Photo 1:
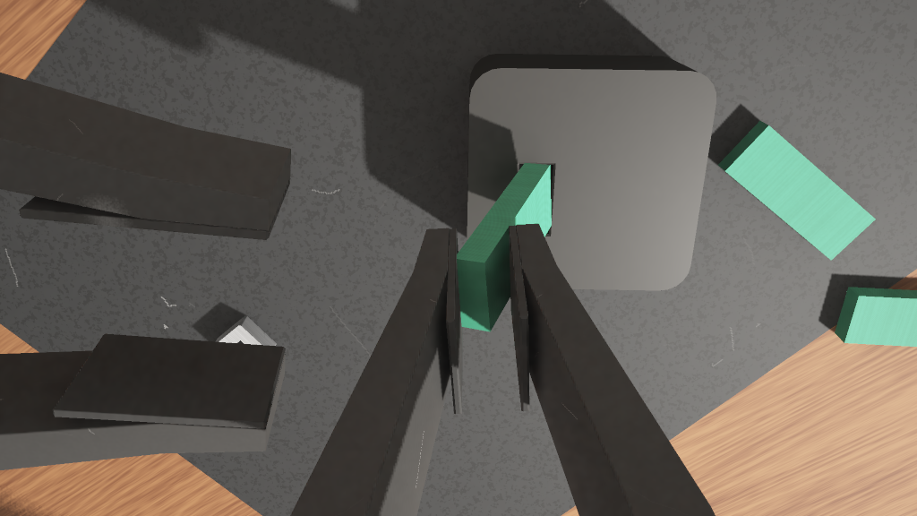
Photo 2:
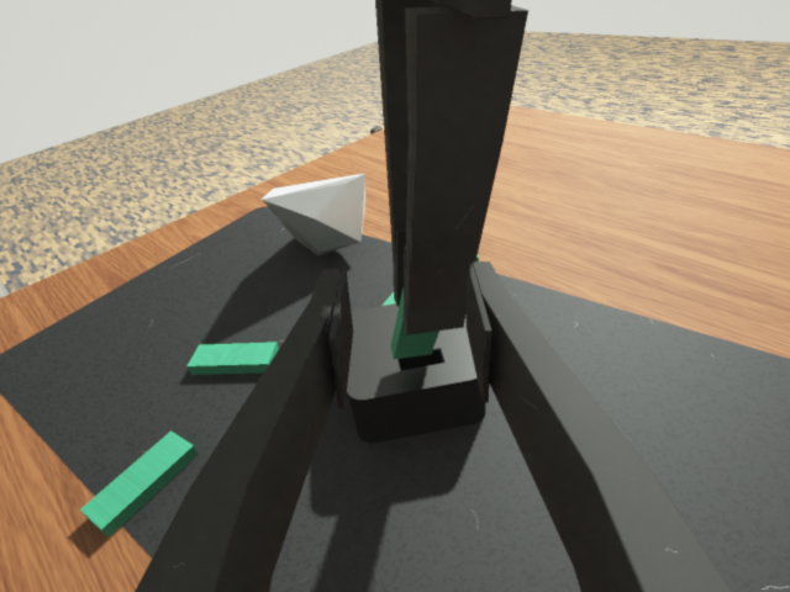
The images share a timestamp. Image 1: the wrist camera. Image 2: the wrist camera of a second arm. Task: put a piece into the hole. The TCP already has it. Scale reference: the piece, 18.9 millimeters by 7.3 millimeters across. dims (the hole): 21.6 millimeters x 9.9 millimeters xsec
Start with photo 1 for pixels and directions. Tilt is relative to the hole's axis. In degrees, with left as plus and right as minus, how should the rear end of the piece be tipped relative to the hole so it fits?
-24°

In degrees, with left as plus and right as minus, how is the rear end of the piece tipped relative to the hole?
+24°

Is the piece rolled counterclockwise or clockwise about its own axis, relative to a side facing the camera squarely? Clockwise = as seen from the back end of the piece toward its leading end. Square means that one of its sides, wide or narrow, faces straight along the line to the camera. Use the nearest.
counterclockwise

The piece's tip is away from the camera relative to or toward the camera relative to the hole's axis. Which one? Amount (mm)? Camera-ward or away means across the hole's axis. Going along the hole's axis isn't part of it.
toward, 4 mm

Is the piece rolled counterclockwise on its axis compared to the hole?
yes

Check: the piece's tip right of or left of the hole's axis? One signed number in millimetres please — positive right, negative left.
2

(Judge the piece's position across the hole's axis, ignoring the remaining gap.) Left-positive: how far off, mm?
-2 mm

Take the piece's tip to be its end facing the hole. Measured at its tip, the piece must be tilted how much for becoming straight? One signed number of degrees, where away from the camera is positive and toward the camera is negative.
+3°

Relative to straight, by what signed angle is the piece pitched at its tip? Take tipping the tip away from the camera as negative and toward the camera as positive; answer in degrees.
+3°

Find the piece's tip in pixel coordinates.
(538, 194)

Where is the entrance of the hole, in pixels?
(534, 200)

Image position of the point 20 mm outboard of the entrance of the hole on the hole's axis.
(540, 224)

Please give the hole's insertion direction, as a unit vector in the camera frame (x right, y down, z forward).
[0.02, -0.39, 0.92]

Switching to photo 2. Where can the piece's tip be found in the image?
(410, 350)

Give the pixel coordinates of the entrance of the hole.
(420, 359)

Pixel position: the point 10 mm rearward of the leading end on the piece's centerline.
(413, 340)

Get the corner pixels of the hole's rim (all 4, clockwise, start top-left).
(397, 356), (439, 348), (444, 362), (400, 370)

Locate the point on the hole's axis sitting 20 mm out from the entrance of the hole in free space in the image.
(416, 328)

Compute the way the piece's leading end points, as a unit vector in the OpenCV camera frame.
[-0.10, 0.56, 0.82]

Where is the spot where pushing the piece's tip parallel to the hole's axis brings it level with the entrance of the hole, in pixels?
(412, 360)

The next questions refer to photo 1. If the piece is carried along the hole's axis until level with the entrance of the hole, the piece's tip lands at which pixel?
(536, 187)

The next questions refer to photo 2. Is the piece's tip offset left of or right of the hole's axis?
left

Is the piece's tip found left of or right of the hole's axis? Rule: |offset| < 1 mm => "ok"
left

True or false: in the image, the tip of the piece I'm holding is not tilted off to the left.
False

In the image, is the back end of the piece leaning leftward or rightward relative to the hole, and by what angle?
Rightward, 12°
